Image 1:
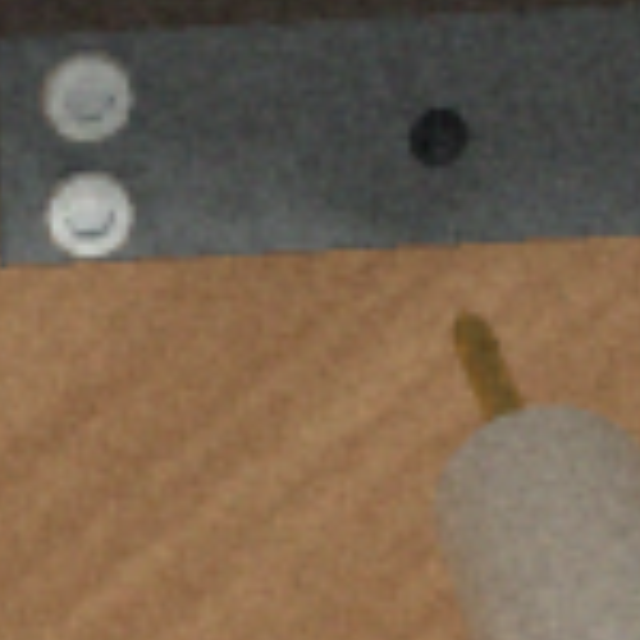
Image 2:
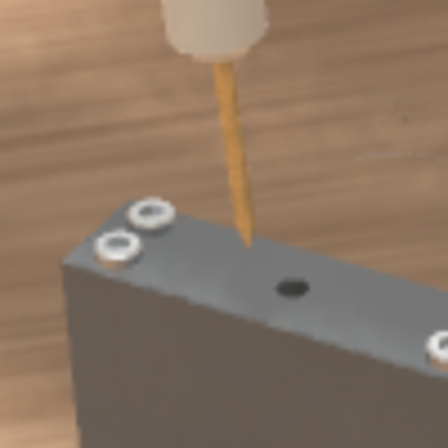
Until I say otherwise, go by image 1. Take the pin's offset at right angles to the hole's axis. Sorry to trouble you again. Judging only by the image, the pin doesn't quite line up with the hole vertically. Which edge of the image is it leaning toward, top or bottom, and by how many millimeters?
Bottom, 7.5 mm
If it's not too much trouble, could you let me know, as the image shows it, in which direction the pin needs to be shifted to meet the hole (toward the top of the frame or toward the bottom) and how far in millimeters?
Toward the top of the frame, 7.5 mm
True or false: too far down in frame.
True
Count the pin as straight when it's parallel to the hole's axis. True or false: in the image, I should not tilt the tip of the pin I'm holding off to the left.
False
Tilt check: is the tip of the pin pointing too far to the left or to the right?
right
